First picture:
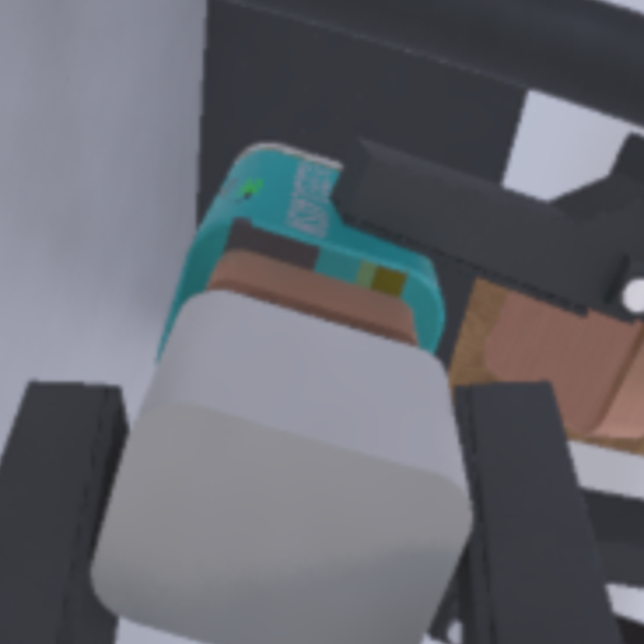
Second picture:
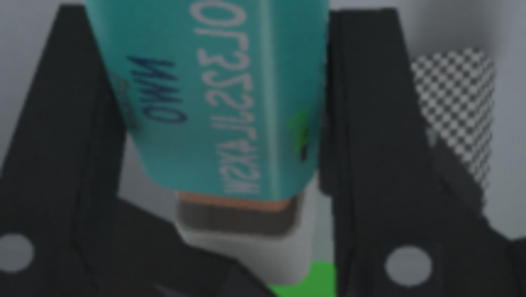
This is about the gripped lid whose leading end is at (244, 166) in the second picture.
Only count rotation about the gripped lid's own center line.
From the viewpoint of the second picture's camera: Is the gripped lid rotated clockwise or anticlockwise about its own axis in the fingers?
anticlockwise

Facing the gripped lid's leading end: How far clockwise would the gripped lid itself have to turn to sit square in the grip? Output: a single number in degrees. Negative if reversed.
18.5

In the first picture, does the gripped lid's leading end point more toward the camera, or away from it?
away

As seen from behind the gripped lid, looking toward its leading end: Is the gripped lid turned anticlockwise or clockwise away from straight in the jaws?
clockwise

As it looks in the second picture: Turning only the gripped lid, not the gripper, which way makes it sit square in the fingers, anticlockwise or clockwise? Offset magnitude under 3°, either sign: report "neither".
clockwise
